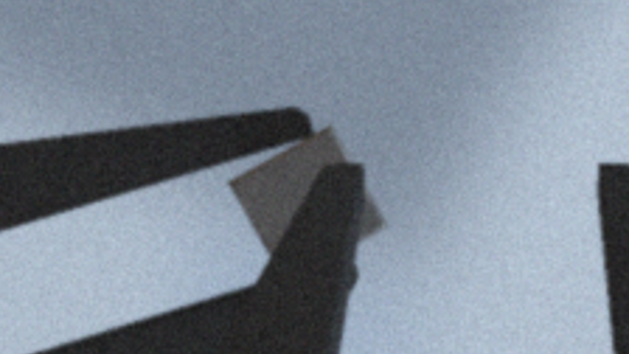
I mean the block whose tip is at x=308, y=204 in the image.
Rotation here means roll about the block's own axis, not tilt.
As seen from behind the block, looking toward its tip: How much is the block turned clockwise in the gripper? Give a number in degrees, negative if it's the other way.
12
